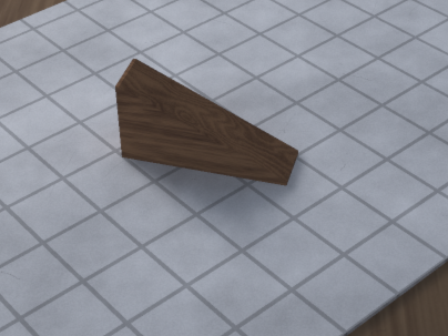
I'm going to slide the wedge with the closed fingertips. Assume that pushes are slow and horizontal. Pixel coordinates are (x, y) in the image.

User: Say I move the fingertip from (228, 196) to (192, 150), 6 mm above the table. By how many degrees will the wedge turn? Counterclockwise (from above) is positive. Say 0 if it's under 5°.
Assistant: 23
